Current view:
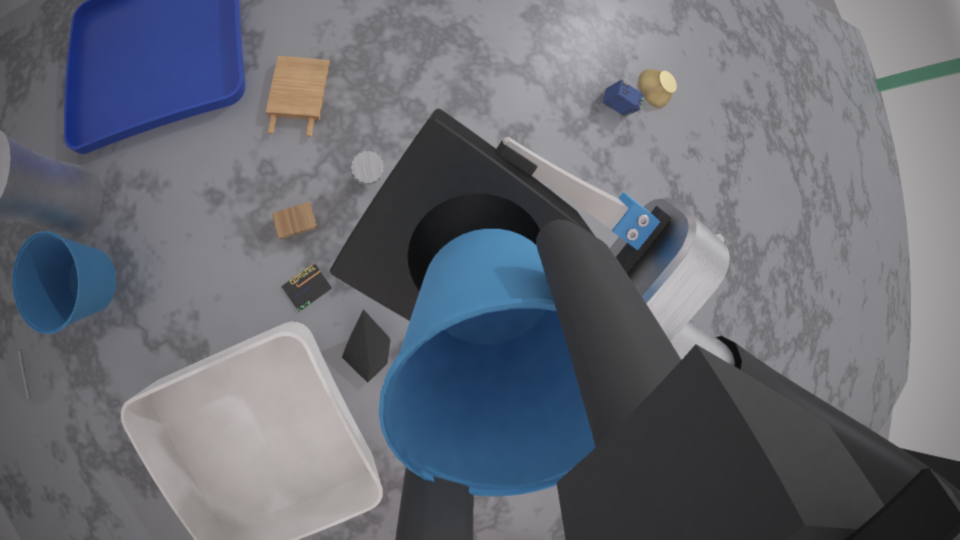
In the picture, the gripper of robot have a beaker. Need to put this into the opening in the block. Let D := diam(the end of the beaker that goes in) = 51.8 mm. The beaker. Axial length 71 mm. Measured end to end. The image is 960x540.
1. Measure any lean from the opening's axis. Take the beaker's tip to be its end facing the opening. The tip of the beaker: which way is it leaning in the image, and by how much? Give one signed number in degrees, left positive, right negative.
2°

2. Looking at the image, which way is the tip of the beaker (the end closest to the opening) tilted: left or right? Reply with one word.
left

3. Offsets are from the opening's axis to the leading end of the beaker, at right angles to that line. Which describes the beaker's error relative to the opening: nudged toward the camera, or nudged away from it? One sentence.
It's nudged away from the camera.

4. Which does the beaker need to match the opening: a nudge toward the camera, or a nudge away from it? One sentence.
It needs a nudge toward the camera.

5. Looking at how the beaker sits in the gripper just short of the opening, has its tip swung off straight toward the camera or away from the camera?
Its tip has swung 3° away from the camera.

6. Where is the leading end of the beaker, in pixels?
(489, 291)

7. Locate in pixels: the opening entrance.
(477, 260)

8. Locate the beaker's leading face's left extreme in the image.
(424, 298)

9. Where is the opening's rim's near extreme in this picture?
(470, 193)

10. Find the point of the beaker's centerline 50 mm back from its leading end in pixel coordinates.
(504, 369)

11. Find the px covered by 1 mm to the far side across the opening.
2.2

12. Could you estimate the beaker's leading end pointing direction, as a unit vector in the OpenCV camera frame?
[-0.07, -0.42, 0.91]

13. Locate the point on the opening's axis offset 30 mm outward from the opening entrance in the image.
(480, 299)

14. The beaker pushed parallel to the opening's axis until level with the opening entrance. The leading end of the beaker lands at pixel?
(488, 280)

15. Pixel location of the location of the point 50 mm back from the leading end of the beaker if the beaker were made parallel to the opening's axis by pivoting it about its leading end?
(499, 376)

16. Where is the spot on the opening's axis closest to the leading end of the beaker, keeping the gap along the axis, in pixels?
(478, 270)
